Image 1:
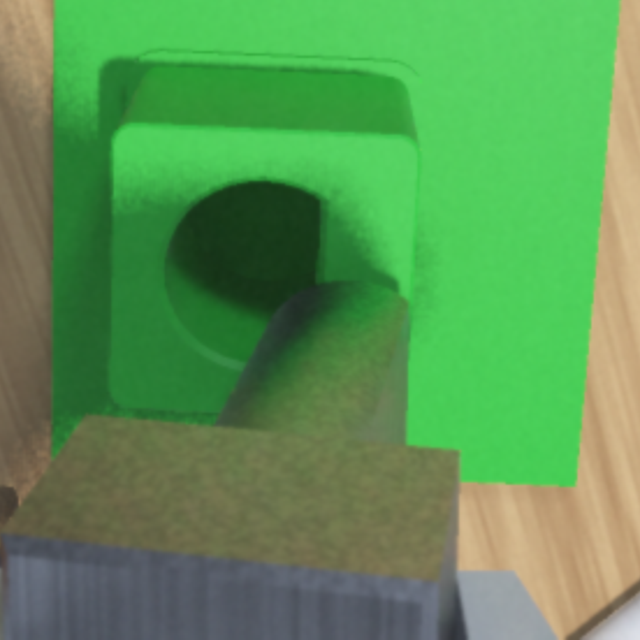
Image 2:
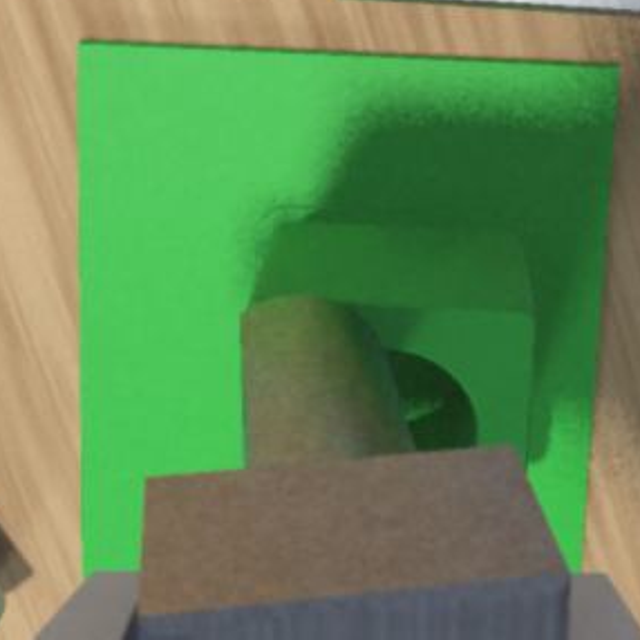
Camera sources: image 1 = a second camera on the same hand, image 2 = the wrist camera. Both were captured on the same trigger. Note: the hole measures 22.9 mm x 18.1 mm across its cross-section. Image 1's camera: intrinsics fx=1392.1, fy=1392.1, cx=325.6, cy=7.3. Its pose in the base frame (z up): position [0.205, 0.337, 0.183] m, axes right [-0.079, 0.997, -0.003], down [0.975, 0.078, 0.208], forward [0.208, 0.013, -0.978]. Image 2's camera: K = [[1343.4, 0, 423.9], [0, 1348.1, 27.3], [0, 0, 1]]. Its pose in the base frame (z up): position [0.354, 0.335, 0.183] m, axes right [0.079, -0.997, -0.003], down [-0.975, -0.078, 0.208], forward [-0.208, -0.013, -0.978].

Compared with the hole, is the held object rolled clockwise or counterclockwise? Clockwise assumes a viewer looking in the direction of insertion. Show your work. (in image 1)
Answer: Across its tip, its midline runs from [290, 362] to [419, 373]
Matched to the hole, that would run from [290, 359] to [419, 375]
So it's rolled about 2° counterclockwise
Answer: counterclockwise

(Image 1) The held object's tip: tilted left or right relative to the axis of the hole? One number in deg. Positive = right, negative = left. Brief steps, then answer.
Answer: Tip at [354, 367]
30 mm back along its center line: [304, 505]
If it were straight, that would be at [359, 513]
The difference has a component of 55.2 px left
At about 10.54 px/mm, that's 55.2 / 10.54 = 5.2 mm
Its back end leans asin(5.2 / 30) = 10° that way, so its tip points right
Answer: 10

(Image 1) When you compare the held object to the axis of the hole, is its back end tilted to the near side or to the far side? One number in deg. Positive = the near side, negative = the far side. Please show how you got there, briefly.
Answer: If it were straight, the held object would be seen about 27° from end-on
It's seen about 27° from end-on
Its back end leans 27 - 27 = 0°
Answer: 0

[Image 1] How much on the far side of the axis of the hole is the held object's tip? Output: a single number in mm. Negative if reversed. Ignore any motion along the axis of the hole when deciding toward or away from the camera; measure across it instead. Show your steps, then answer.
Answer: Image 1: tip at [354, 367], hole at [261, 276]
Image 2: tip at [294, 377], hole at [386, 438]
Let g be the gap along the axis, d the offset away from image 1's camera, and s the offset to the right in image 1
s ≈ 11.2 mm
In image 1 it looks 9.1 mm out along the axis: 0.39 g + 0.92 d - 0.08 s = 9.1
In image 2 it looks -6.3 mm out along the axis: 0.48 g - 0.87 d + 0.02 s = -6.3
Solving: g = 3.5 mm, d = 9.4 mm
Answer: 9.4
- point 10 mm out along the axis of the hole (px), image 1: [256, 312]
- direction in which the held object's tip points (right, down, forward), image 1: [0.18, -0.19, 0.97]
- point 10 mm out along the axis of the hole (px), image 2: [383, 481]
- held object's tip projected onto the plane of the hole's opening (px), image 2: [297, 364]
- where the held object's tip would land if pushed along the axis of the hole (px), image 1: [353, 354]

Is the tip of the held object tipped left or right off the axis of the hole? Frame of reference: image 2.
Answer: left

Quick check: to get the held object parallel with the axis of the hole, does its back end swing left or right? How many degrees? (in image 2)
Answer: 10° left

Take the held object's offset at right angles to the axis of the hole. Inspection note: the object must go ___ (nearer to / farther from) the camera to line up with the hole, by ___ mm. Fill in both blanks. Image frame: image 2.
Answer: Farther from, 8.3 mm

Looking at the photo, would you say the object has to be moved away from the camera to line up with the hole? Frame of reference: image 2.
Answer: Yes

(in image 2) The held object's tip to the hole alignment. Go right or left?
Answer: right
